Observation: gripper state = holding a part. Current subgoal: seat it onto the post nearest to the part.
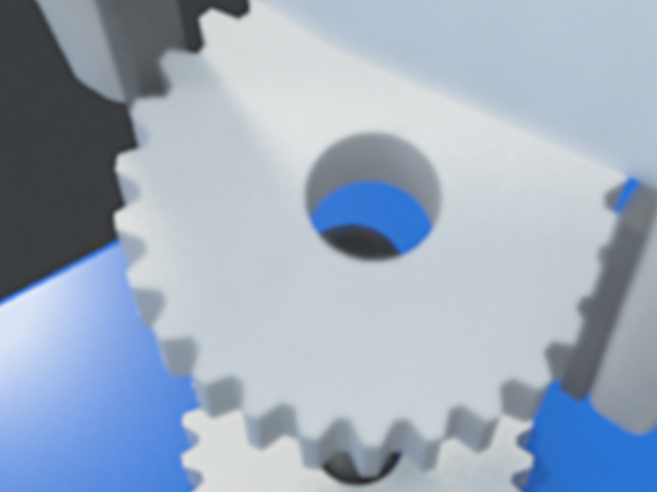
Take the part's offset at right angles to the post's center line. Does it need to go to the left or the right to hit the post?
left

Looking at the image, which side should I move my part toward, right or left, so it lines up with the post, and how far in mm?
Left, 1.7 mm

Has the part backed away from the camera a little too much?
Yes

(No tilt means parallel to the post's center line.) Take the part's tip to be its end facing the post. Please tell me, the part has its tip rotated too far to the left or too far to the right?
Too far to the left.

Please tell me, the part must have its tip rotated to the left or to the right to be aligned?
To the right.

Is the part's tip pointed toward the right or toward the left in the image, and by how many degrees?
Toward the left, 1.6°
